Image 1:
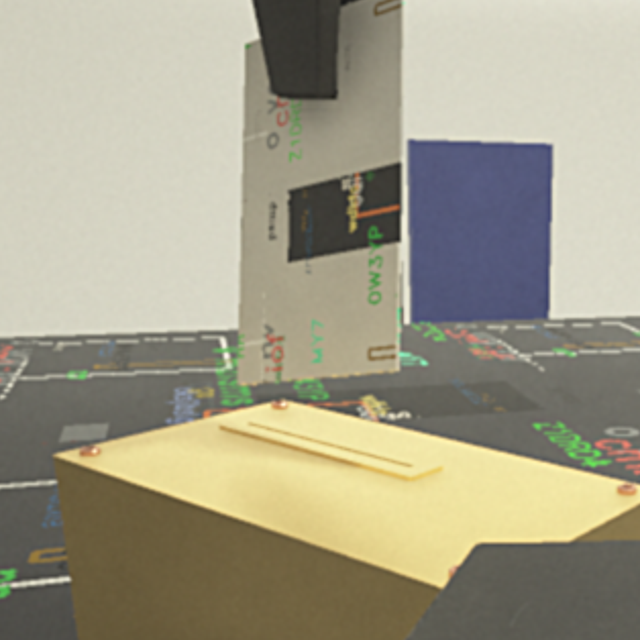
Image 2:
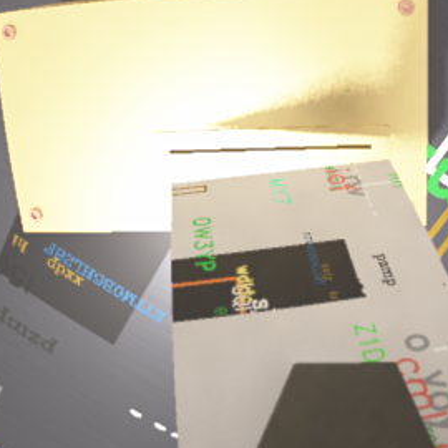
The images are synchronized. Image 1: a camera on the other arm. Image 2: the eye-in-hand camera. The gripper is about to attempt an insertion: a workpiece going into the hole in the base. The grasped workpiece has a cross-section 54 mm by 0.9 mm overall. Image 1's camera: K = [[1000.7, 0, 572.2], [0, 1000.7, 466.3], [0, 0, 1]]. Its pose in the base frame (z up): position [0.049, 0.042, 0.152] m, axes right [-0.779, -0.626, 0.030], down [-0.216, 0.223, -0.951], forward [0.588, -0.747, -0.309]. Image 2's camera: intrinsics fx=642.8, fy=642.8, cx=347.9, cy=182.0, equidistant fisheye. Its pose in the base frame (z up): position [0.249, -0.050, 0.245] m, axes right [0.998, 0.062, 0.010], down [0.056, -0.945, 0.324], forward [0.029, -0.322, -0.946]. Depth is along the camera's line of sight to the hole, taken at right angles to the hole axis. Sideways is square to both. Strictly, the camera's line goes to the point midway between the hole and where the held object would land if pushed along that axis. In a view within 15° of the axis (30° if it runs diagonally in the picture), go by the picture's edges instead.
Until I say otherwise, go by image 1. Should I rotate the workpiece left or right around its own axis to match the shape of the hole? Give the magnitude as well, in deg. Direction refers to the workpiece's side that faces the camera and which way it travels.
0°
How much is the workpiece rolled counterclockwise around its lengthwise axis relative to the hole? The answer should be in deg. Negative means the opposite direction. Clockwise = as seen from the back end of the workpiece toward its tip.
0
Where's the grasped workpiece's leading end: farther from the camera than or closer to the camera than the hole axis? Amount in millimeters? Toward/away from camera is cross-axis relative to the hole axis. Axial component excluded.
4.7 mm farther
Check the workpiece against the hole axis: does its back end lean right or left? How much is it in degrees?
4° right
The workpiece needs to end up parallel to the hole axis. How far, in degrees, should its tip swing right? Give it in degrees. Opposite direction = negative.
+4
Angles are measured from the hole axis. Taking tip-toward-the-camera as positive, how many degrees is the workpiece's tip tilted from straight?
20 degrees
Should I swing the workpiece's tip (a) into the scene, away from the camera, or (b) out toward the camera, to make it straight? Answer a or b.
a
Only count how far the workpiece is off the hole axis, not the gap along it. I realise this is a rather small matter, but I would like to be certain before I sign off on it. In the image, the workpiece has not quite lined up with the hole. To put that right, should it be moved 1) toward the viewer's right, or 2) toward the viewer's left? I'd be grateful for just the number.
1
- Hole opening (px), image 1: (325, 443)
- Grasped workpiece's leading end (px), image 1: (313, 378)
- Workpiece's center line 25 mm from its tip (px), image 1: (315, 271)
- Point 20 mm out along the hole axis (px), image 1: (321, 359)
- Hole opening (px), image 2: (268, 149)
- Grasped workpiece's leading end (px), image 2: (281, 171)
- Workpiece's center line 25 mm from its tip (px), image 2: (298, 236)
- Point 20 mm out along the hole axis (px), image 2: (258, 172)
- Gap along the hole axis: 14.5 mm
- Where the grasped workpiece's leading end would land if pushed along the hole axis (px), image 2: (286, 154)
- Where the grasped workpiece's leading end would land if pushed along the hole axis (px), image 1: (316, 438)
